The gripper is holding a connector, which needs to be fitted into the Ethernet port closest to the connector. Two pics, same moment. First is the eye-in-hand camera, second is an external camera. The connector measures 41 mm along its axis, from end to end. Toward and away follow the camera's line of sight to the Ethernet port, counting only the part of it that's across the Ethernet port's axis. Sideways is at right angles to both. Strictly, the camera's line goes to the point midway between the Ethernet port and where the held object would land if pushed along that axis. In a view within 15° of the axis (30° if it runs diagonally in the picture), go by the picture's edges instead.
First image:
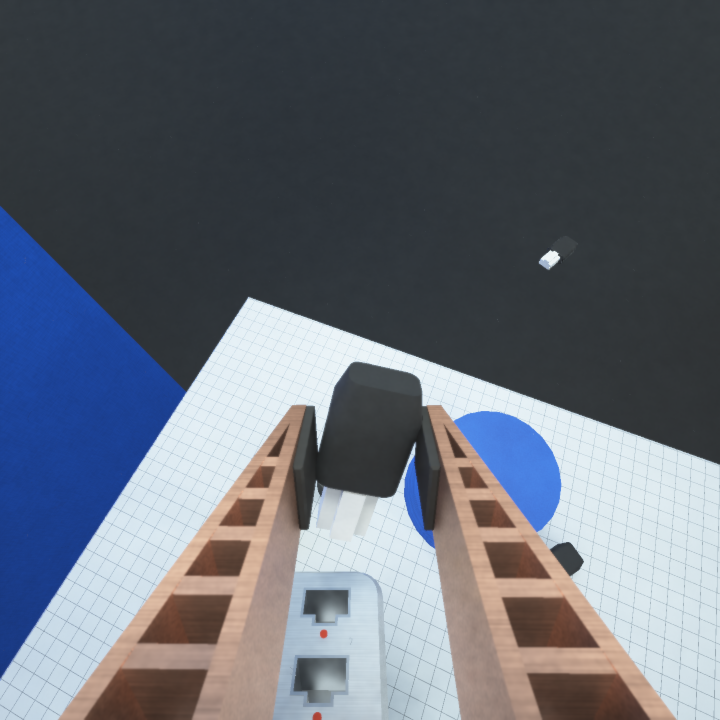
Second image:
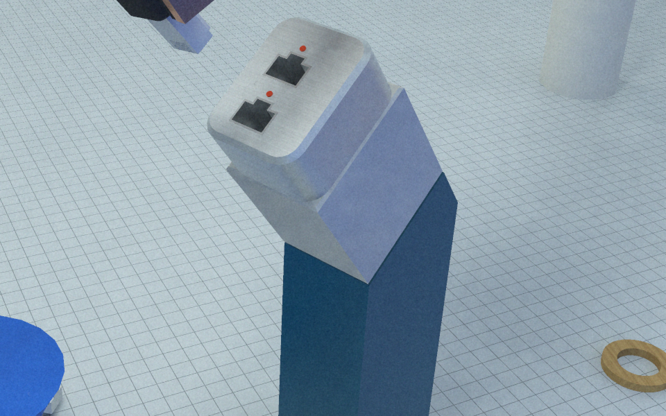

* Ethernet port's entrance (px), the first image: (326, 602)
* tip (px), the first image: (341, 521)
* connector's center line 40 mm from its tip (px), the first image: (384, 380)
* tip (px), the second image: (193, 42)
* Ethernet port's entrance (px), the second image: (253, 116)
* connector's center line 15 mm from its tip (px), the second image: (158, 3)
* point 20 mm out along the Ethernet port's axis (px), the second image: (224, 75)
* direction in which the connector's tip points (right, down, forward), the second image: [0.50, 0.56, 0.66]
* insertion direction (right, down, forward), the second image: [0.33, 0.49, 0.81]
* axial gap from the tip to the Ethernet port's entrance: 31.8 mm
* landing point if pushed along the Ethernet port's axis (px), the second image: (241, 110)
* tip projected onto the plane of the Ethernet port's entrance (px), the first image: (344, 603)
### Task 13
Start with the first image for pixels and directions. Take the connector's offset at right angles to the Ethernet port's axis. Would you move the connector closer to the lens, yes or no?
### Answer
No
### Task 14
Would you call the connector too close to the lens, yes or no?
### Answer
Yes
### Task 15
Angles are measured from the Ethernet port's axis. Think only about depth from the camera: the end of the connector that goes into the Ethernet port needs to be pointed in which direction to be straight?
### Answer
Toward the camera
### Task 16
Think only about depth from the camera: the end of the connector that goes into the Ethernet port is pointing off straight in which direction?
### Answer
Away from the camera
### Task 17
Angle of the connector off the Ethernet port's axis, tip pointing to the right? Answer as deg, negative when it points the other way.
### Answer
-14
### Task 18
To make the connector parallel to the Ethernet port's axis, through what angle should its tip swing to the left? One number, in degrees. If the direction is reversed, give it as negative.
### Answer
-14
